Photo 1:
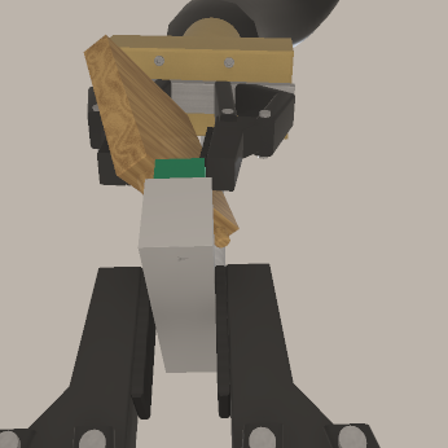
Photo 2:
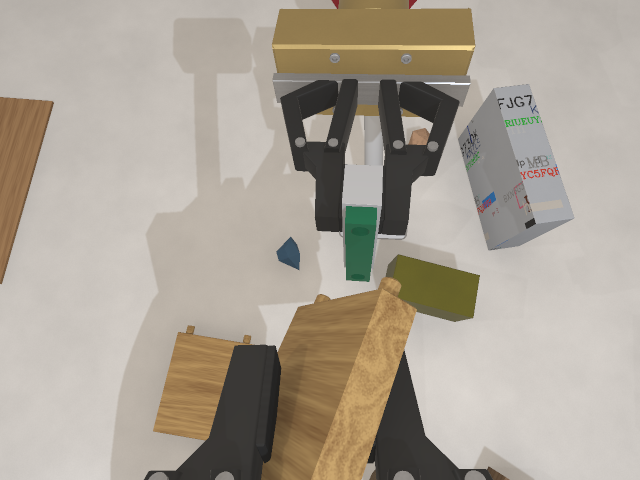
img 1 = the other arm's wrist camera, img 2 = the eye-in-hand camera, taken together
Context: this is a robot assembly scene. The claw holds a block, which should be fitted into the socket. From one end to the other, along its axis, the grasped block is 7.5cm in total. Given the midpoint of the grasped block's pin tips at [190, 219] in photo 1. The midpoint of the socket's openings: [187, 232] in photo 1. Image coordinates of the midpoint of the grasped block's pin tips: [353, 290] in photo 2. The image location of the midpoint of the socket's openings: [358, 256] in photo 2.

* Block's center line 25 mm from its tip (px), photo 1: [170, 166]
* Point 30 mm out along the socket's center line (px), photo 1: [189, 149]
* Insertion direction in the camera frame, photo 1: [0.00, 0.70, -0.72]
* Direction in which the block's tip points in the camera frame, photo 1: [0.30, 0.66, -0.69]
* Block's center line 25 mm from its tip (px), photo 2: [323, 364]
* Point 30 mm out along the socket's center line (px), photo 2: [354, 330]
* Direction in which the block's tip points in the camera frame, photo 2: [0.39, -0.83, 0.39]
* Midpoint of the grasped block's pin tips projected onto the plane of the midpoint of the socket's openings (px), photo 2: [357, 226]
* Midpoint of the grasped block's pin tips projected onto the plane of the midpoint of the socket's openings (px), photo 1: [189, 284]

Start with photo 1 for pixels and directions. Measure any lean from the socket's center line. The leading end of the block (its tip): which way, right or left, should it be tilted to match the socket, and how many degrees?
Left, 17.4°

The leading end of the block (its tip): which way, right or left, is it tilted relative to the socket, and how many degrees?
Right, 17.4°

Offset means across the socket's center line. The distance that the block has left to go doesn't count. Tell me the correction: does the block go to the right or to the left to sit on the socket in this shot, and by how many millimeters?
To the left, 0.8 millimeters

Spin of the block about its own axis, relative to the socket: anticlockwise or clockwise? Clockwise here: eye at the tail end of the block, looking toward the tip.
Clockwise

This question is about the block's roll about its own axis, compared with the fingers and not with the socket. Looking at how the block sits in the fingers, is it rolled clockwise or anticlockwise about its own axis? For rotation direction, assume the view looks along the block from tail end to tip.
Clockwise

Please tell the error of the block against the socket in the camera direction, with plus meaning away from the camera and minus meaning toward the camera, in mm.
+25.5 mm

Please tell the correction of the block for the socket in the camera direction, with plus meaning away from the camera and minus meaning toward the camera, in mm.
-25.5 mm
